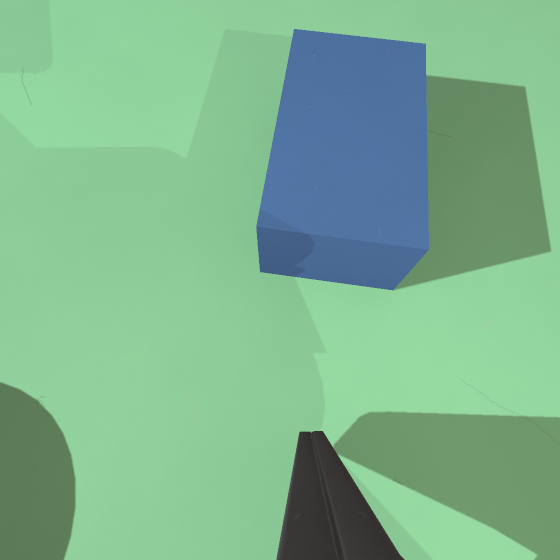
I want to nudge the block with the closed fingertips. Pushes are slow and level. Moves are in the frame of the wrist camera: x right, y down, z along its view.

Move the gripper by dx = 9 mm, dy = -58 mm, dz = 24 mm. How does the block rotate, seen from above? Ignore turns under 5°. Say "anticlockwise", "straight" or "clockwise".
straight

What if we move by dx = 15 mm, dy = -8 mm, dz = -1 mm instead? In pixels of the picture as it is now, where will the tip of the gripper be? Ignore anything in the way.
[369, 415]
